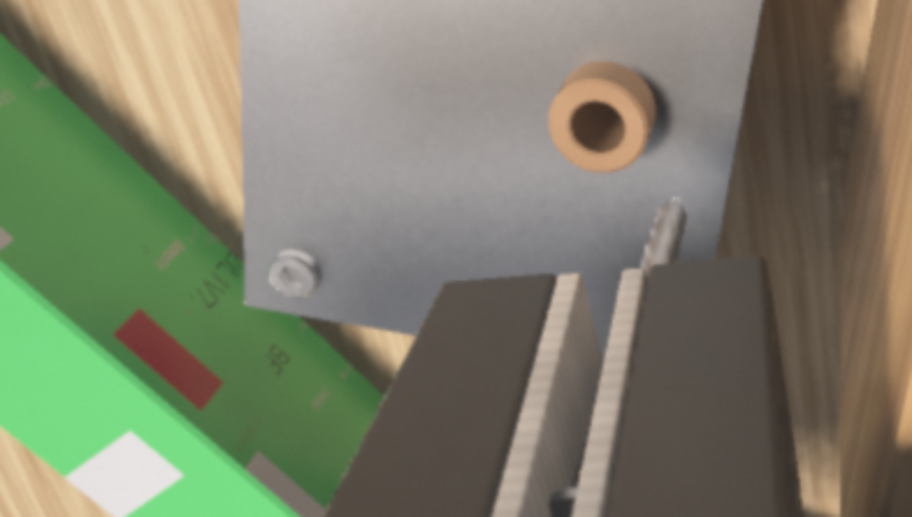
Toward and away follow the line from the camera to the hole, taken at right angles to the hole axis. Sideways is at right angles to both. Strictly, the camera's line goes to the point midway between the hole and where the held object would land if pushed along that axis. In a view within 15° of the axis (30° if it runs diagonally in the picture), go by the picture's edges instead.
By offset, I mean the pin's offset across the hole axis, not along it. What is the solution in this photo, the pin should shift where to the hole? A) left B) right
A

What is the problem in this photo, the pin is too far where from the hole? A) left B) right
B

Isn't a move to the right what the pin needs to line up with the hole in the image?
No

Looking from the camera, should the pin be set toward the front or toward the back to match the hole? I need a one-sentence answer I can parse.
It should be set toward the front.

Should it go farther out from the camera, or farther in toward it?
Farther in toward the camera, 1.9 mm.
